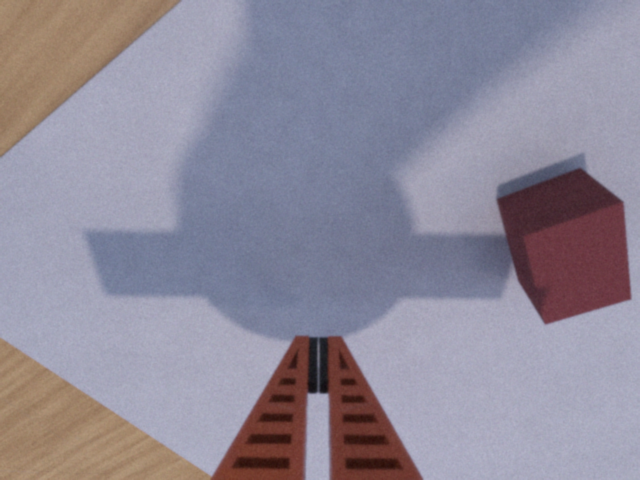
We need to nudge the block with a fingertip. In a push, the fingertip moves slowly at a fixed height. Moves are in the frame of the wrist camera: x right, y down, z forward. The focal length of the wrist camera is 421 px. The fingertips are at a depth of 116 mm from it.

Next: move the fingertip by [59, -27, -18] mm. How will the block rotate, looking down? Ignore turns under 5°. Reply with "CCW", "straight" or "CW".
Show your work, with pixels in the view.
The push goes from [318, 341] to [573, 244].
In the view, it goes mostly right.
The center of mass is at [562, 248]. Projected to the push's height, it's at [570, 257].
The push's line passes above the center of mass.
Pushing right, above the center of mass, turns it clockwise.
Answer: CW
